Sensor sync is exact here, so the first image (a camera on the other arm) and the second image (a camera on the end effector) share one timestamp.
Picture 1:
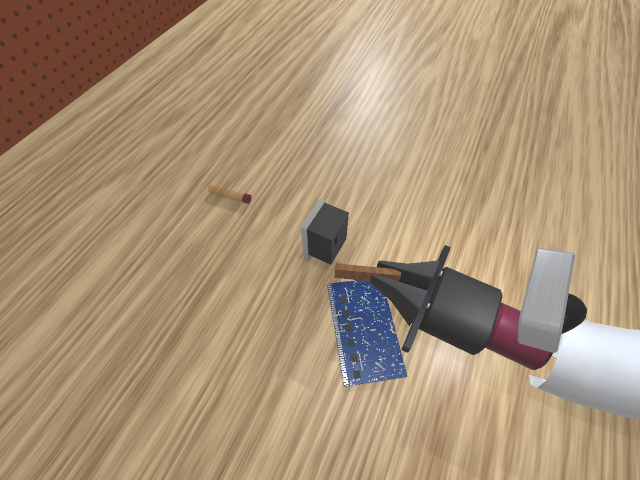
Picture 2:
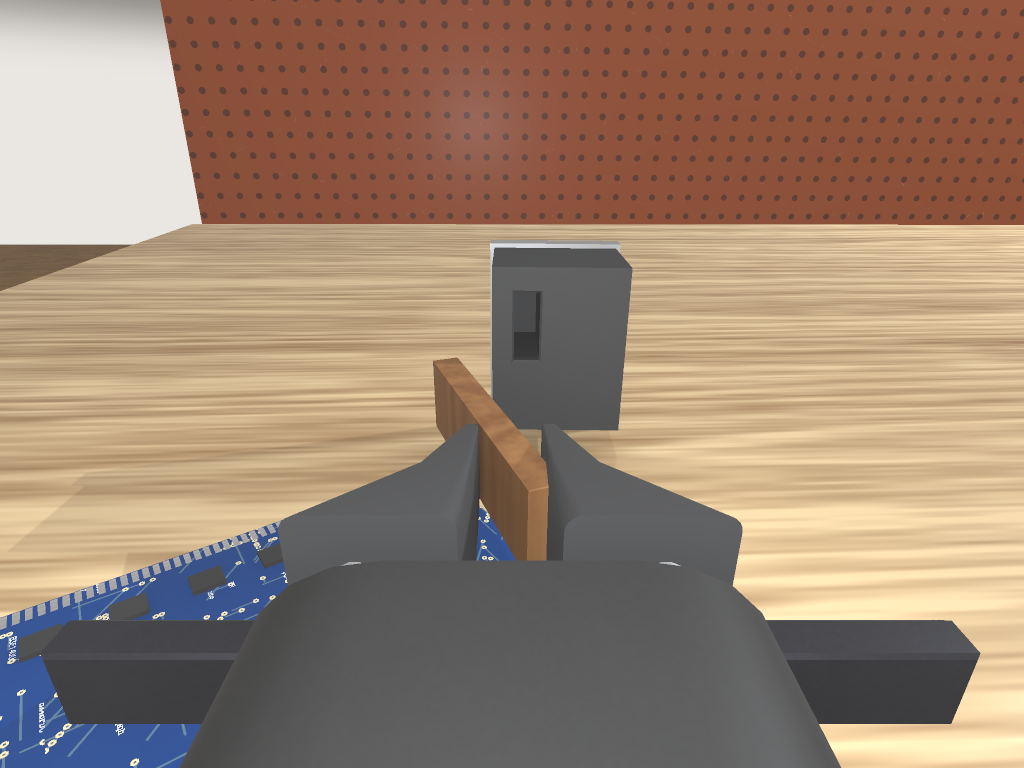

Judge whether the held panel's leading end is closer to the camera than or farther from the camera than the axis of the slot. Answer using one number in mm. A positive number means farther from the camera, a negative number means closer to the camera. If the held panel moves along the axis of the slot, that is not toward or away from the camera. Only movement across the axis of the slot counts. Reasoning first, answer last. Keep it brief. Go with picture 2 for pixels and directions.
Picture 2: leading end at [446, 391], slot at [526, 327]
Picture 1: leading end at [335, 270], slot at [335, 242]
Let g be the gap along the axis, d the offset away from picture 2's camera, and s the offset to the right in picture 2
s ≈ -18.9 mm
In picture 2 it looks 14.5 mm out along the axis: 0.31 g + 0.93 d + 0.18 s = 14.5
In picture 1 it looks 10.1 mm out along the axis: 0.98 g + 0.18 d + 0.13 s = 10.1
Solving: g = 9.9 mm, d = 16.0 mm
So: +16.0

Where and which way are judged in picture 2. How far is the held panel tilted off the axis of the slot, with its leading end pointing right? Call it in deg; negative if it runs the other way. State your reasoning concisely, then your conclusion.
Leading end at [446, 391]
50 mm back along its center line: [522, 499]
If it were straight, that would be at [418, 507]
The difference has a component of 102.1 px right
At about 5.55 px/mm, that's 102.1 / 5.55 = 18.4 mm
Its rear end leans asin(18.4 / 50) = 22° that way, so its leading end points left
So: -22

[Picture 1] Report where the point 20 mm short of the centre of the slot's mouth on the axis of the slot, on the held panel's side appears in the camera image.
[355, 250]

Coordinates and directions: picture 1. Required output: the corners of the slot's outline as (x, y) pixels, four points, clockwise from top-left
[337, 234], [337, 244], [334, 250], [334, 239]

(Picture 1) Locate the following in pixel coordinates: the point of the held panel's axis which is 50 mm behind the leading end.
[388, 276]

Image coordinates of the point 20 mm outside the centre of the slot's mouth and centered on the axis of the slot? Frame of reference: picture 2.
[529, 354]

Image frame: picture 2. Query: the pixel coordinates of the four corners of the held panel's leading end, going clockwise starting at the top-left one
[432, 360], [457, 357], [459, 421], [436, 425]

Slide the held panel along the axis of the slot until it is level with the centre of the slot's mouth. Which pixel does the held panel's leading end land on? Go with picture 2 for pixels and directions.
[450, 376]

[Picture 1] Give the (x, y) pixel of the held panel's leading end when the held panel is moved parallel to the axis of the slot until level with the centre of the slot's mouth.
[325, 266]

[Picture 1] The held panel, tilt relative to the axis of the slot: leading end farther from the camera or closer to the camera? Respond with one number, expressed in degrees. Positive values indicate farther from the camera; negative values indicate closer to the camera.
-11

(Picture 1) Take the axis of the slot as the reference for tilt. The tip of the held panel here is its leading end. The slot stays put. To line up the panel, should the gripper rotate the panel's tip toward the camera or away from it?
Rotate the tip 11° away from the camera.
